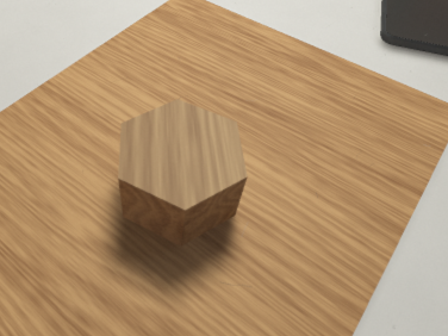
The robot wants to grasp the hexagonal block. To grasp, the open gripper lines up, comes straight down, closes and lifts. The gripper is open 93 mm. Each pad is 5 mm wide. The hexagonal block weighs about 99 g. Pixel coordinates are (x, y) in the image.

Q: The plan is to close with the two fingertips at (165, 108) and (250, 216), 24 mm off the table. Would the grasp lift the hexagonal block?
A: Yes.
